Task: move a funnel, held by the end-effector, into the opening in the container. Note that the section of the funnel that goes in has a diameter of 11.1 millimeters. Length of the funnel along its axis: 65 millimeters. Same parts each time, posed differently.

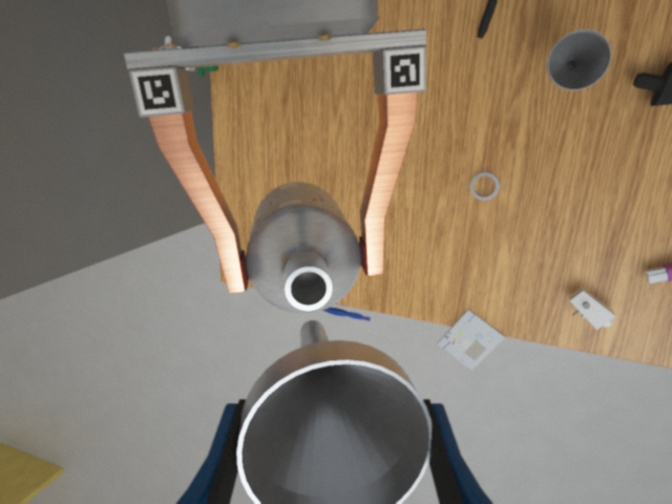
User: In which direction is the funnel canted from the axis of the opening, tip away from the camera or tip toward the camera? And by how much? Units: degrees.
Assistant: Away, 4°
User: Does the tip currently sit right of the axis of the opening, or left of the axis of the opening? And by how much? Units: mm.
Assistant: Left, 1.1 mm
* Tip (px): (312, 331)
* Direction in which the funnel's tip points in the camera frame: [-0.14, -0.23, 0.96]

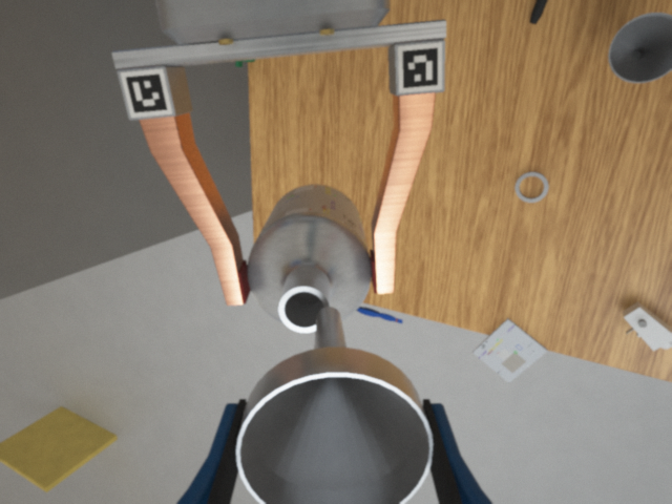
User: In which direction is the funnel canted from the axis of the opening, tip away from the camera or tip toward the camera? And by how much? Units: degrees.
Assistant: 0°
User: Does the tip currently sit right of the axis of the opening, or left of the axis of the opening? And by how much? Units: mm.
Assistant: Right, 9.2 mm
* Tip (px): (328, 317)
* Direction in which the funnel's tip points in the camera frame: [-0.04, -0.34, 0.94]

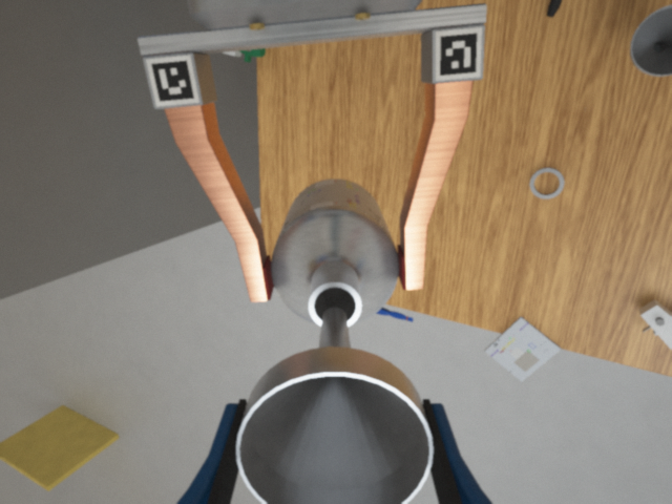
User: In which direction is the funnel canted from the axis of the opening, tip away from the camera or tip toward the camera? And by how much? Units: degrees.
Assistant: 0°
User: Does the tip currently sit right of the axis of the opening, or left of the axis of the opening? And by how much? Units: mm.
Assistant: Left, 0.2 mm
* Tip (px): (334, 318)
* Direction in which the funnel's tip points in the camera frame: [0.00, -0.33, 0.94]

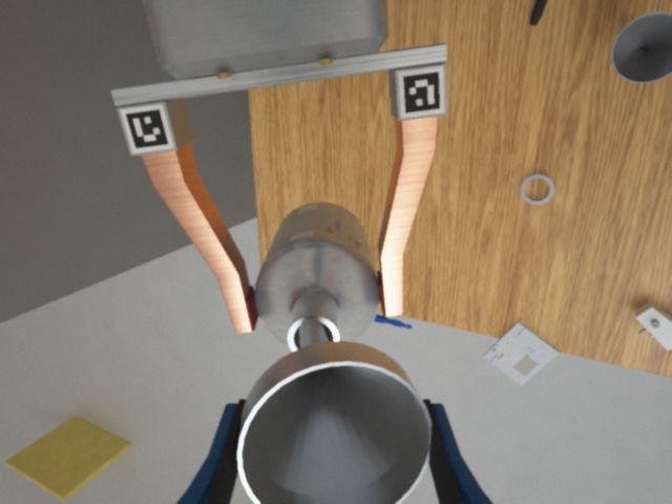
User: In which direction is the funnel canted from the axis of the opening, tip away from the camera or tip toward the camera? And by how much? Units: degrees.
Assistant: Away, 6°
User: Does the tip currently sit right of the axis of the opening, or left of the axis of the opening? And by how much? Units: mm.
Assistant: Left, 1.2 mm
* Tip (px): (311, 329)
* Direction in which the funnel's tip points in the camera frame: [-0.14, -0.25, 0.96]

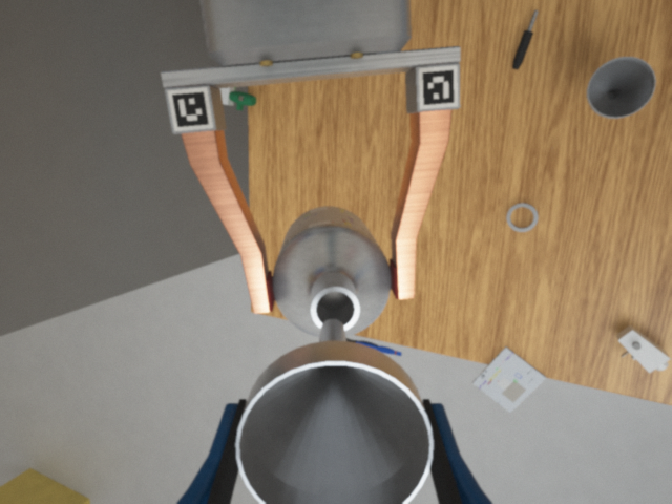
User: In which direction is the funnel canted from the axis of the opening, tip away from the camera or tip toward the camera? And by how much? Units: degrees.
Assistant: Toward, 1°
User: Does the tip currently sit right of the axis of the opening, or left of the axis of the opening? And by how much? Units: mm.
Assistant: Left, 1.8 mm
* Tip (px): (332, 330)
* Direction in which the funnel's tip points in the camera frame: [-0.01, -0.24, 0.97]

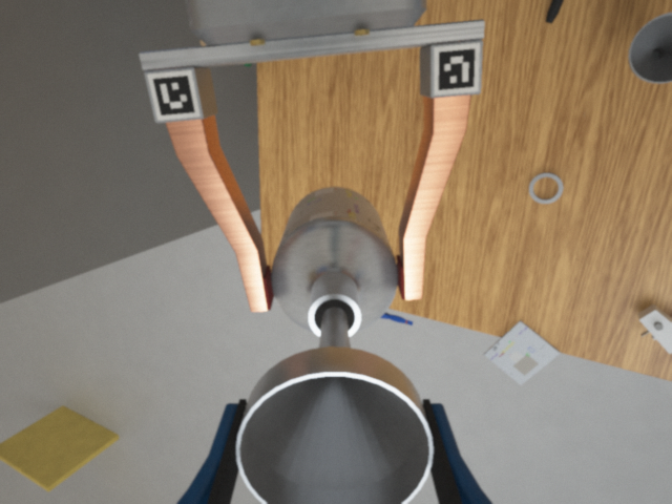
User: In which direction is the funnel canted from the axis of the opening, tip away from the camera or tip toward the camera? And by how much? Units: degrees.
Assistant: 0°
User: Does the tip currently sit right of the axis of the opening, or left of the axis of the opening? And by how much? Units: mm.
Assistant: 0.0 mm
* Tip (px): (334, 318)
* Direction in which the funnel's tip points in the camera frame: [0.00, -0.33, 0.94]

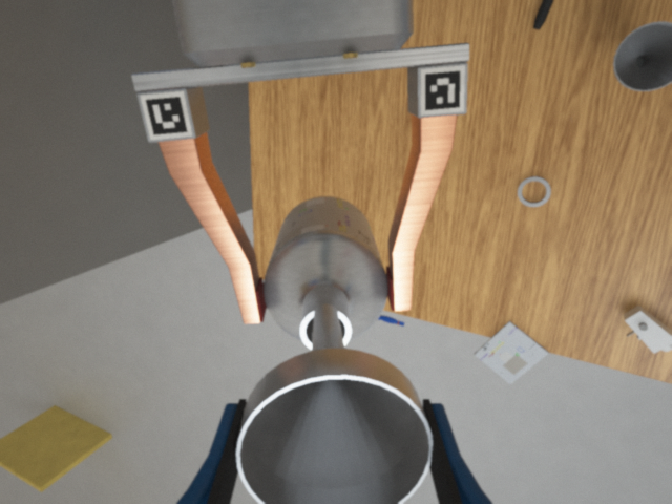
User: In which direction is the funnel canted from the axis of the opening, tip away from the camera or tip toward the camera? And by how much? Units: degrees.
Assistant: Toward, 1°
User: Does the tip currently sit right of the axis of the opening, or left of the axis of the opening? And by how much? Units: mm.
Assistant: Right, 0.1 mm
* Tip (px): (325, 314)
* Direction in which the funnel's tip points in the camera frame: [-0.05, -0.36, 0.93]

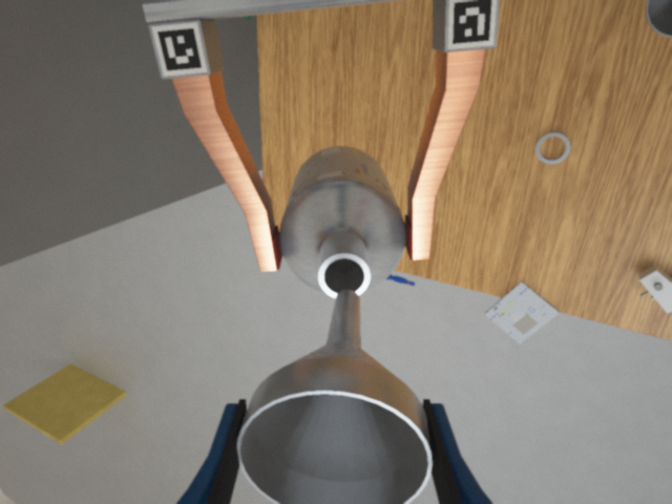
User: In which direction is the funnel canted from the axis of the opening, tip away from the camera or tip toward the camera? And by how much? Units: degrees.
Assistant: Toward, 3°
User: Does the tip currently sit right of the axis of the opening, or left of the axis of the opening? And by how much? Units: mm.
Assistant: Right, 0.9 mm
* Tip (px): (347, 300)
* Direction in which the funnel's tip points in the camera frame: [0.08, -0.47, 0.88]
